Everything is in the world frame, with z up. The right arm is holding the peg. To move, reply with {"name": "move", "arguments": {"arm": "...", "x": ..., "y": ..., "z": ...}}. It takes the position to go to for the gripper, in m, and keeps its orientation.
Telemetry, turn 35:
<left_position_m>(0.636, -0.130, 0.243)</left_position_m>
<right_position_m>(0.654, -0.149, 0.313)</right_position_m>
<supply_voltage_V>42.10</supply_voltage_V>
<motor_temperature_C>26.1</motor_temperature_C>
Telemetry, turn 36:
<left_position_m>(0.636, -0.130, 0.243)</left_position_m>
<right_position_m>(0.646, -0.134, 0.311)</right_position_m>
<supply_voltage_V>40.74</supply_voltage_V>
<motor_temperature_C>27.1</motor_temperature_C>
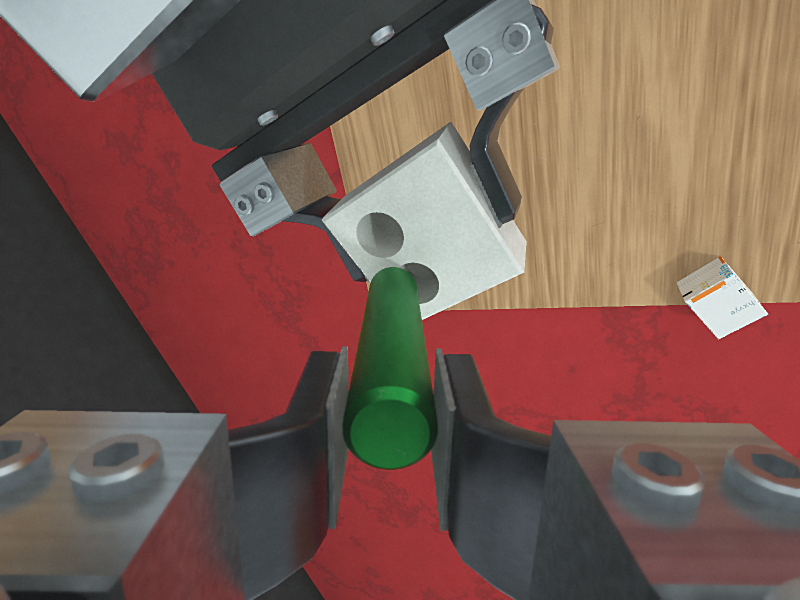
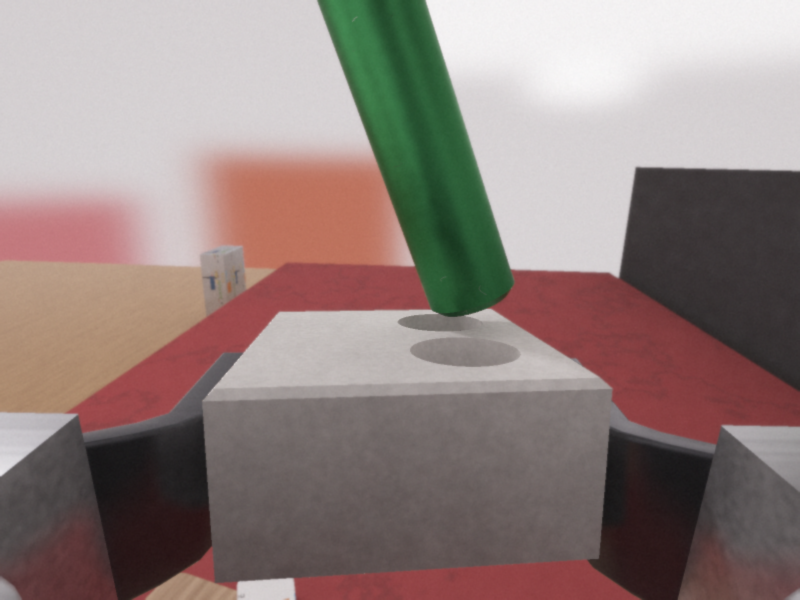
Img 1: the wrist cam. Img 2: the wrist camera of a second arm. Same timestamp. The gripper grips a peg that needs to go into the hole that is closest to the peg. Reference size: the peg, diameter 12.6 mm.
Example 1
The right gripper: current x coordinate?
0.646
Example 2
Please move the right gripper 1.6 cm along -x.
{"name": "move", "arguments": {"arm": "right", "x": 0.630, "y": -0.134, "z": 0.311}}
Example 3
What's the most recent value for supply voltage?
40.74 V
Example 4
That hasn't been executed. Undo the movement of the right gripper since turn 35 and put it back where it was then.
{"name": "move", "arguments": {"arm": "right", "x": 0.654, "y": -0.149, "z": 0.313}}
